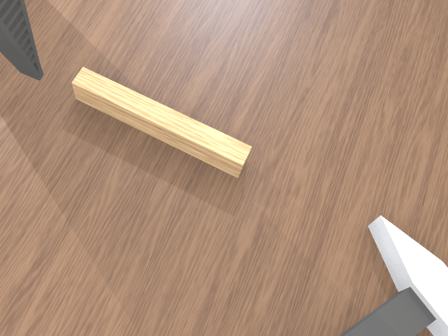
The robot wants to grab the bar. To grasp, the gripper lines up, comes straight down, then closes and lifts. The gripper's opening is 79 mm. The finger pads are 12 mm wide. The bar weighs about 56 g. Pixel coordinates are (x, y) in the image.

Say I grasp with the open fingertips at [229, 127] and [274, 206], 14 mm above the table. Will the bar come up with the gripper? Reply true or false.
false
